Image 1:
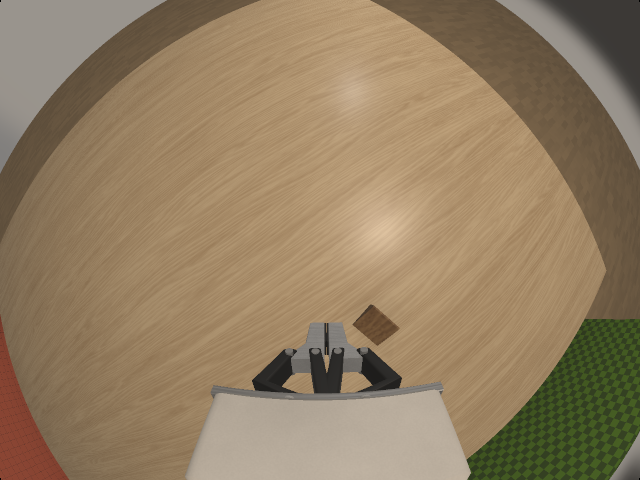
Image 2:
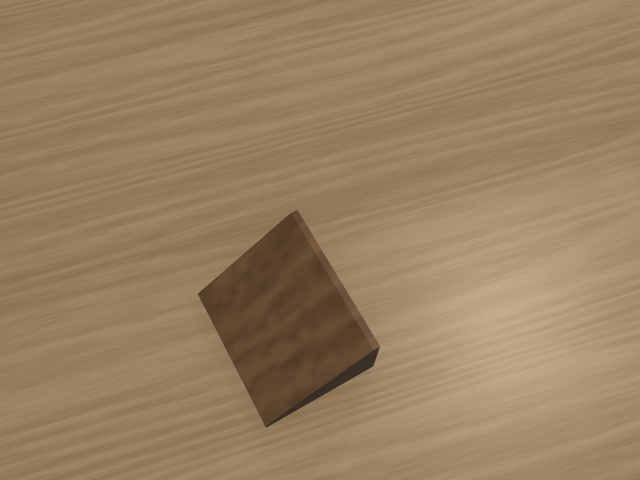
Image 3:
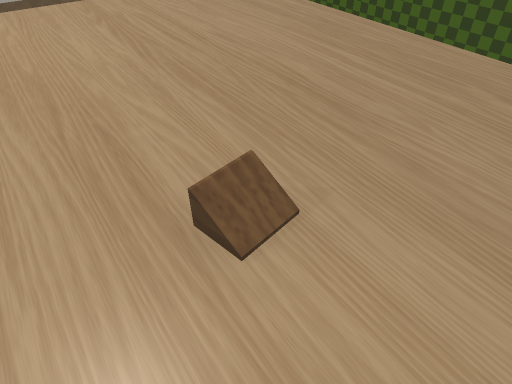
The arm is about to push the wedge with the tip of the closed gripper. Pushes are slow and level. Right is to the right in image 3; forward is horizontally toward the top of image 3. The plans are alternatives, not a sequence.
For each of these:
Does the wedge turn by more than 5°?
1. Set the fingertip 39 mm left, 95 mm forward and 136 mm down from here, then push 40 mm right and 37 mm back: Yes
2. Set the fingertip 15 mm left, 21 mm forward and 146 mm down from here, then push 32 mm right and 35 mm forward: Yes
